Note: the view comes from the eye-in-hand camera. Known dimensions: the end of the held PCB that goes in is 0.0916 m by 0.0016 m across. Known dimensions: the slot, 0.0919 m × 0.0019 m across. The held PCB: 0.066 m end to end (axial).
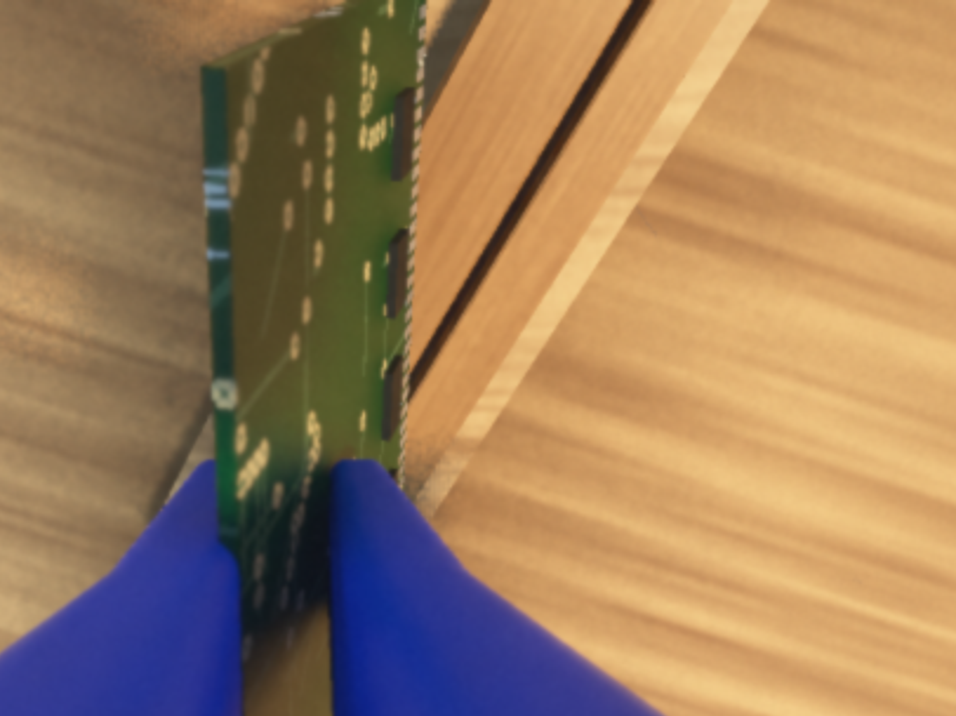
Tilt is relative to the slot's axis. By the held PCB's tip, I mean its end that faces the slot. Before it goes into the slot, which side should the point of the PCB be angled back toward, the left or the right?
It should be angled back toward the left.
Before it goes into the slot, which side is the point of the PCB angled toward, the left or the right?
It's angled toward the right.
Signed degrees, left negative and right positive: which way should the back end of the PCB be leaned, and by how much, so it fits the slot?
+8°
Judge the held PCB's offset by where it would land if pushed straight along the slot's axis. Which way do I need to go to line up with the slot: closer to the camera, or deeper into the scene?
Closer to the camera.
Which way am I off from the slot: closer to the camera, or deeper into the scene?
Deeper into the scene.
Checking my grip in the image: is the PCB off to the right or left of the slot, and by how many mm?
Left, 5 mm
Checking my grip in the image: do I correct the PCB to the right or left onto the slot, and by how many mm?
Right, 5 mm
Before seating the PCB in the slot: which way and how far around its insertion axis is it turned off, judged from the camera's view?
counterclockwise 27°
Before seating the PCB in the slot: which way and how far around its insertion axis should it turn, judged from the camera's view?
clockwise 27°
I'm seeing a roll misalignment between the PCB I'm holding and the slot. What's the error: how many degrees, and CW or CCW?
27° CCW
